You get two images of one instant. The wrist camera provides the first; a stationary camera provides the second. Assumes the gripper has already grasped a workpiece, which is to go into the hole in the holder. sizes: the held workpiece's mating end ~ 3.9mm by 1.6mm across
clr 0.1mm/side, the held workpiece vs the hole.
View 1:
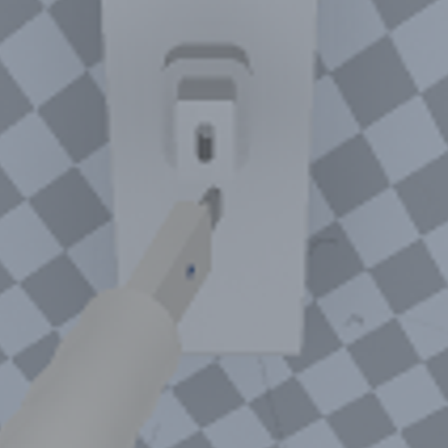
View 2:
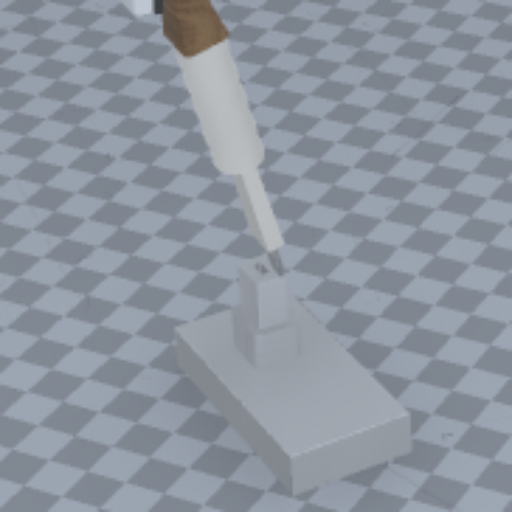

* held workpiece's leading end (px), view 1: (217, 197)
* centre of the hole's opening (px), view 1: (205, 142)
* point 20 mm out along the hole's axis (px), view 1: (202, 201)
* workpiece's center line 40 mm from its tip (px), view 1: (99, 391)
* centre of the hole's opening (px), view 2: (261, 268)
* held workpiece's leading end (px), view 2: (279, 273)
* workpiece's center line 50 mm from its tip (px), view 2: (212, 81)
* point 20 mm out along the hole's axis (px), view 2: (253, 179)
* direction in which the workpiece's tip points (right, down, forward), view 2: [0.19, 0.74, 0.65]
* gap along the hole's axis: 1.4 mm
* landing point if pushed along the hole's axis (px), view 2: (280, 279)
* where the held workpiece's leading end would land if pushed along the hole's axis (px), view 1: (218, 193)

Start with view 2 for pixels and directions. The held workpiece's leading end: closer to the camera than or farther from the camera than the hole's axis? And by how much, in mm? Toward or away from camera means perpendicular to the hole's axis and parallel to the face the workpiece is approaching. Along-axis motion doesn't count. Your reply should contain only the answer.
closer, 4.5 mm

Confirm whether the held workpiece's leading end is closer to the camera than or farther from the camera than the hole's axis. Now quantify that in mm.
closer, 4.5 mm

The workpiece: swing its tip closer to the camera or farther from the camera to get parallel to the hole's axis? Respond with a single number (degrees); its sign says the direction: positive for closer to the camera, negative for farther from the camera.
12

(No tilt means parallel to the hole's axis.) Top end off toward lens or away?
toward

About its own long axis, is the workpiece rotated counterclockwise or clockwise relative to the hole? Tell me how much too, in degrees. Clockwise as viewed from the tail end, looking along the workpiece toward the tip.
Unclear from this view: somewhere between 4° clockwise and 24° counterclockwise. A closer look or another angle would help.

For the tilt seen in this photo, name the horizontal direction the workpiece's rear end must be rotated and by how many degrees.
Right, 11°

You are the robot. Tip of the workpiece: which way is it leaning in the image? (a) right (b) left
a
